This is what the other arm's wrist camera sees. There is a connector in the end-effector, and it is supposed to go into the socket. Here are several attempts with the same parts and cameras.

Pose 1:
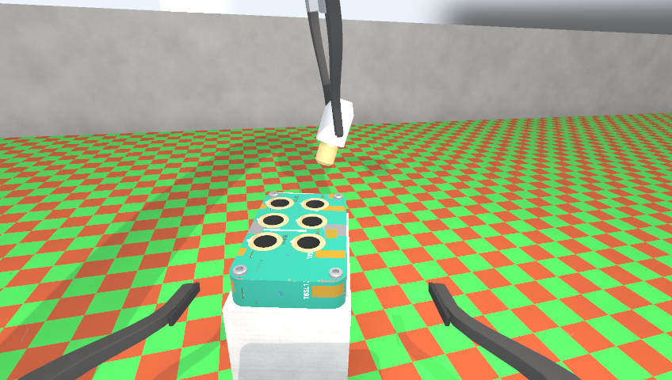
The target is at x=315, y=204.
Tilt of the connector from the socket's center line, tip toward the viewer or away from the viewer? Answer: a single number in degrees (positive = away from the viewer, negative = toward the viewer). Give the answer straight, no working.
-10.4

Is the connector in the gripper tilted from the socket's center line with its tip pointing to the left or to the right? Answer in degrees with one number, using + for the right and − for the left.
-16.5

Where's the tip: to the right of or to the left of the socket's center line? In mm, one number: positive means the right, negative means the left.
5.4

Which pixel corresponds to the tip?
x=323, y=163

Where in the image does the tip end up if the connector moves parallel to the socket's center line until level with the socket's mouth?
x=323, y=204

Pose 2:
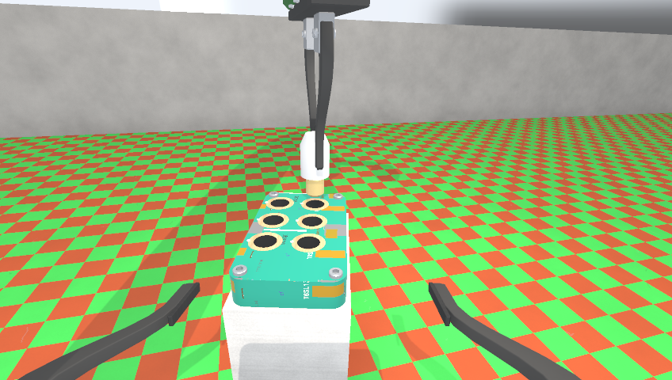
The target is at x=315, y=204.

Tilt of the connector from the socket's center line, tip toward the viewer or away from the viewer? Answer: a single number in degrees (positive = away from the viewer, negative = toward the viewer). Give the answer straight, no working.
0.0

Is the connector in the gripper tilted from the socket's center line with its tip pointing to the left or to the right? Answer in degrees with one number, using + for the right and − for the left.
0.0

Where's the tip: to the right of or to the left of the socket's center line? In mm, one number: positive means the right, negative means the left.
0.0

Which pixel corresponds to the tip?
x=315, y=194

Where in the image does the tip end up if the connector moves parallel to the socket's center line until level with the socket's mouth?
x=315, y=204

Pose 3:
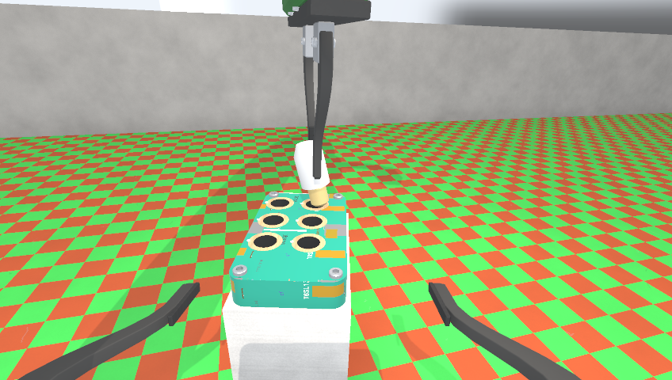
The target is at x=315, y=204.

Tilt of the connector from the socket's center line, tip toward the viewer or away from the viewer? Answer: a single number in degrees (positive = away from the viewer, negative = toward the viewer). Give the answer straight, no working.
-3.6

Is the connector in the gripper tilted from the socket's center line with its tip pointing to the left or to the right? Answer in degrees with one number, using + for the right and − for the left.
13.0

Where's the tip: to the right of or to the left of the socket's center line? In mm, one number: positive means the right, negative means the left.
3.7

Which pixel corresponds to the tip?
x=320, y=203

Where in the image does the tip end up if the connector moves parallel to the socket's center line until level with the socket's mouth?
x=320, y=208

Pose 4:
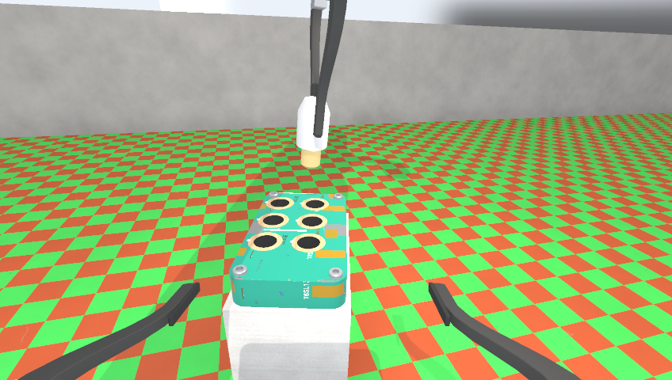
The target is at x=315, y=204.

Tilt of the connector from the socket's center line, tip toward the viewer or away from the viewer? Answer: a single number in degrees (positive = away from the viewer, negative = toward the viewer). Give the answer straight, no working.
5.7

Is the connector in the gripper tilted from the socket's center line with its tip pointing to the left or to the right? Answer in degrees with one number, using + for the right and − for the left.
-4.3

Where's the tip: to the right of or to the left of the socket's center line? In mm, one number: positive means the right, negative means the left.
-3.0

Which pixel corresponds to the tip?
x=310, y=165

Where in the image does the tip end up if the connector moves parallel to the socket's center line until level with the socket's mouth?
x=310, y=208

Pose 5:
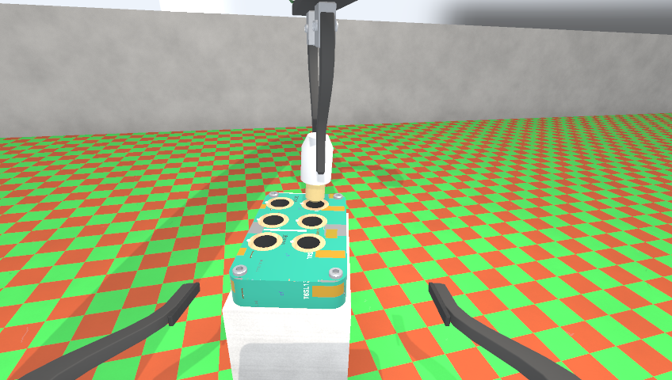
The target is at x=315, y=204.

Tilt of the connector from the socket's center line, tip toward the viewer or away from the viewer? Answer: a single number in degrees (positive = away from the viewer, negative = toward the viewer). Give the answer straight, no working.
2.5

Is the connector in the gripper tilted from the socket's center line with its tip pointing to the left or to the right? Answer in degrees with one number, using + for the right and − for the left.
-2.7

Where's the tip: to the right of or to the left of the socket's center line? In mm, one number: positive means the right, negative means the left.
-0.2

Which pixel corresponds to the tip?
x=314, y=199

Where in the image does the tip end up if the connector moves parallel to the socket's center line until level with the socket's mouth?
x=314, y=213

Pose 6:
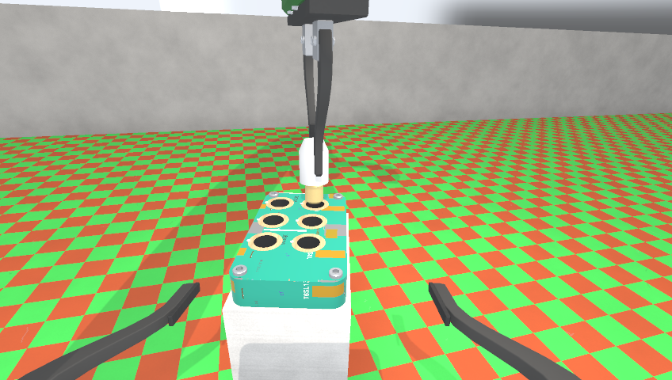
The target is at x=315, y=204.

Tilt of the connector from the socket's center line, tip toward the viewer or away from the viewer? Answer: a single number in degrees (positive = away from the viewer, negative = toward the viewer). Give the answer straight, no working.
-4.4

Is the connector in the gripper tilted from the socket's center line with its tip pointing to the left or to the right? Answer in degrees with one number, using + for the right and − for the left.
0.5

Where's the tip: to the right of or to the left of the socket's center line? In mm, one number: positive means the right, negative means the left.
-0.4

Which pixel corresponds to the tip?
x=314, y=201

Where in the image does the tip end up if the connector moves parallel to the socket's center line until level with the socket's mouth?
x=314, y=207

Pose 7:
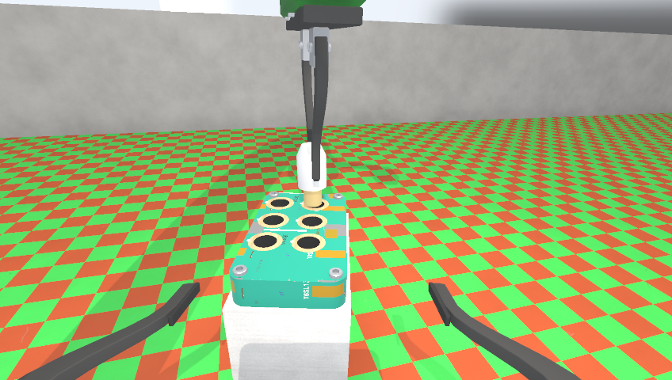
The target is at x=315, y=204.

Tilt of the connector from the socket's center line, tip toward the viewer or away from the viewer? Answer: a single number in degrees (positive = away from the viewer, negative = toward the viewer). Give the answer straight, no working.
-1.0

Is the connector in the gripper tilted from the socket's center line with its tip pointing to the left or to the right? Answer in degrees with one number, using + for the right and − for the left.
1.5

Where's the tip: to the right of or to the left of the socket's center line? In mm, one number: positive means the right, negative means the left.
-1.4

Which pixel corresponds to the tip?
x=313, y=205

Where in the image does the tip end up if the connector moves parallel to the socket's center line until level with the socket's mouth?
x=313, y=206

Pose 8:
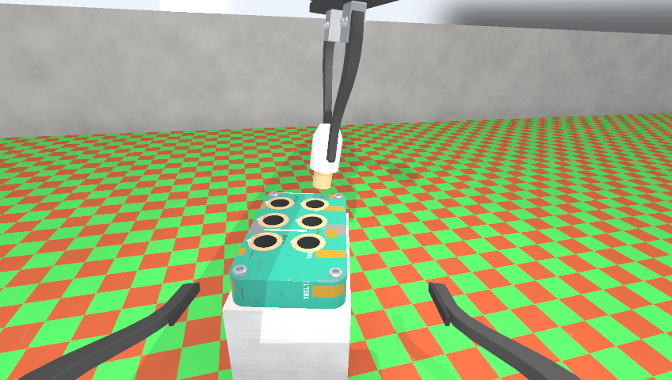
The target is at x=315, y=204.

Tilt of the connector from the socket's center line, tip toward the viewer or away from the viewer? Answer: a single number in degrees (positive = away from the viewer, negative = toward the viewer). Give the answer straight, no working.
-1.4

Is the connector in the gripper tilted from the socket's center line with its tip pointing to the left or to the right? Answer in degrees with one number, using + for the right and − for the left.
-6.6

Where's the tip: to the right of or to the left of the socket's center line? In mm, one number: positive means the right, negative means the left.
4.1

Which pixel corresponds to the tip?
x=321, y=188

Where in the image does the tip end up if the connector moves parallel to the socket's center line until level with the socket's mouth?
x=321, y=204
